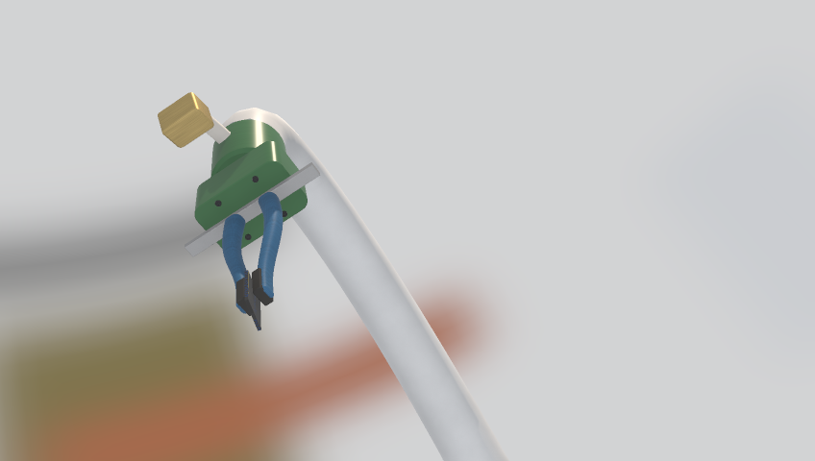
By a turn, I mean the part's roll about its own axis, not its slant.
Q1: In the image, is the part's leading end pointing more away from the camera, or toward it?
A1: toward
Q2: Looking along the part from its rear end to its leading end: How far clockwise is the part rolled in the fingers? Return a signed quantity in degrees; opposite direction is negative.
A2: -18
